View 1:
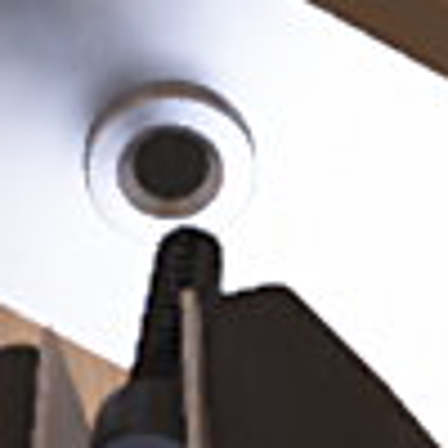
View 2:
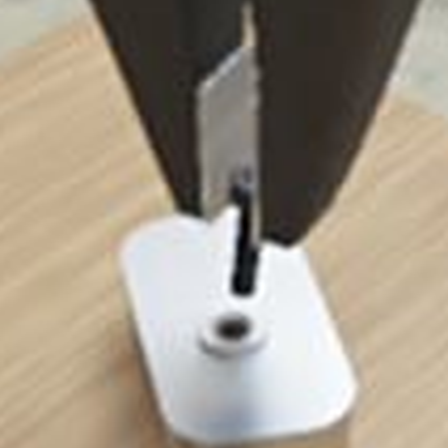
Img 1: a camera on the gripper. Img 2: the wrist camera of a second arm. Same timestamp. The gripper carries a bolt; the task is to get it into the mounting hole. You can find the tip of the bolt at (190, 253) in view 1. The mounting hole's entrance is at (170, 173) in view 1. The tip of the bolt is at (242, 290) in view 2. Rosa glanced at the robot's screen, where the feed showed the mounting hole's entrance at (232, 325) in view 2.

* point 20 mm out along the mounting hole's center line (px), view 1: (175, 302)
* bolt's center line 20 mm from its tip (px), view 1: (164, 403)
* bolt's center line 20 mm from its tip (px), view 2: (252, 213)
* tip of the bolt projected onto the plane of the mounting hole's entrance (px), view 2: (243, 311)
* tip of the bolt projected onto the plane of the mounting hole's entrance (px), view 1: (189, 220)
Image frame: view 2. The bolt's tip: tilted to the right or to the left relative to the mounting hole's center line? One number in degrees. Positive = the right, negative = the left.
-6
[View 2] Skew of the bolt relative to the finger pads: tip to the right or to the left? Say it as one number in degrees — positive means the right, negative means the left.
-7
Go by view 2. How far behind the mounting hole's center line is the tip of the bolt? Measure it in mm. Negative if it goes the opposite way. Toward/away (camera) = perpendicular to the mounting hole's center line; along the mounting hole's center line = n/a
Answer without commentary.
4.0
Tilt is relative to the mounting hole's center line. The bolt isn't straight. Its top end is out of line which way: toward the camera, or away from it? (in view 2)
toward
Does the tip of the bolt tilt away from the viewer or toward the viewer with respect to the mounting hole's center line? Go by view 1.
toward
